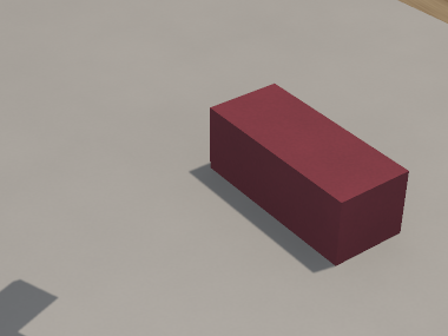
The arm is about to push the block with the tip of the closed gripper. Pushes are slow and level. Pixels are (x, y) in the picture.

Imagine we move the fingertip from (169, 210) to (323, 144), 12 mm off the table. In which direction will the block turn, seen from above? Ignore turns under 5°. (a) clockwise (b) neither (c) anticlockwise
a
